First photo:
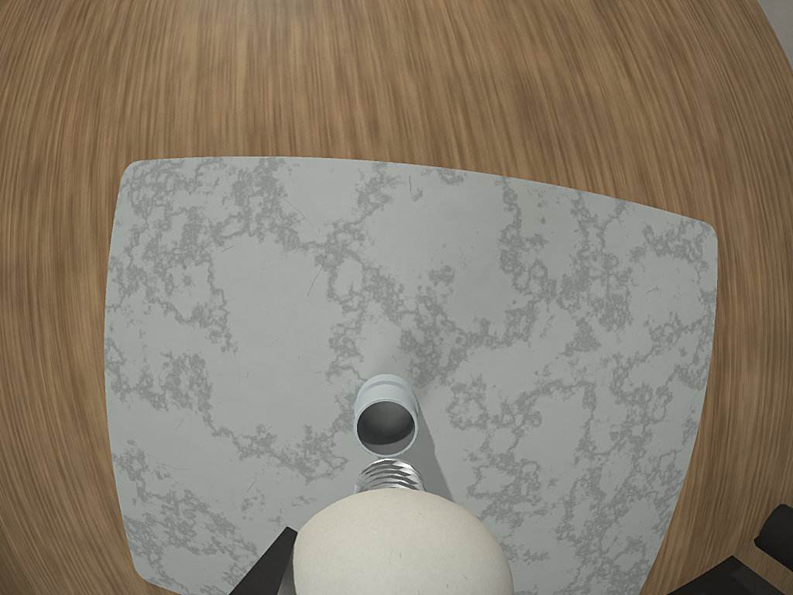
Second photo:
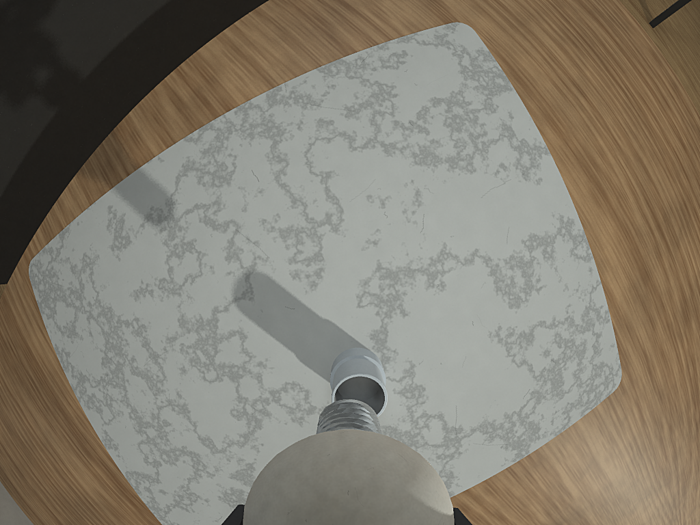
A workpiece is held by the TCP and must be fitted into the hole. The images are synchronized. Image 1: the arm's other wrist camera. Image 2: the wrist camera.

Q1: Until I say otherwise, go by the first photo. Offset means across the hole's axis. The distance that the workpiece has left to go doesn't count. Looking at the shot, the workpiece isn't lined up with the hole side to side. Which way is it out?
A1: Right
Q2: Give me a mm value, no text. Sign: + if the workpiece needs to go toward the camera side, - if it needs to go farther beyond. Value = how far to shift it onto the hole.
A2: 8.8
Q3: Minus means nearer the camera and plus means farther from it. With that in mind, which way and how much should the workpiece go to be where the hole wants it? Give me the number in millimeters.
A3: -8.8 mm
